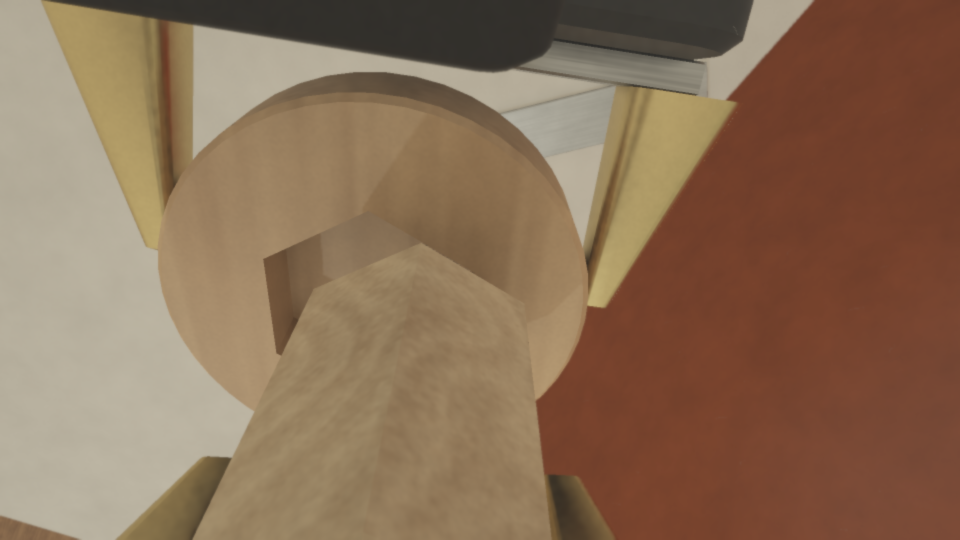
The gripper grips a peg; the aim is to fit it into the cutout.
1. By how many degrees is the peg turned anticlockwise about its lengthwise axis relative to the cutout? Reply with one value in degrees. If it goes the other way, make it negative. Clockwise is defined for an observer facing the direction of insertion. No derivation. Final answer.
0

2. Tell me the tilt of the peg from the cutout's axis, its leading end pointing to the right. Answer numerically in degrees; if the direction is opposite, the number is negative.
1

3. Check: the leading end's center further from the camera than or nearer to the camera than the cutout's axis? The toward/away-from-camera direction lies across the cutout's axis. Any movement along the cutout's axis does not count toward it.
Nearer

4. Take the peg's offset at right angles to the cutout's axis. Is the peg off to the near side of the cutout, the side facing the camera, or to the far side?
near
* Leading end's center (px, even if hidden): (418, 339)
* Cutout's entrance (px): (370, 315)
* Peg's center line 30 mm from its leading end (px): (395, 487)
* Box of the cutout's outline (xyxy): [264, 217, 473, 395]
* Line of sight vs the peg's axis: 39°
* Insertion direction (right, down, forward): [0.00, -0.51, 0.86]
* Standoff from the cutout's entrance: 9 mm
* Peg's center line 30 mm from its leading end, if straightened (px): (397, 488)
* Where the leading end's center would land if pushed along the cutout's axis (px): (423, 308)
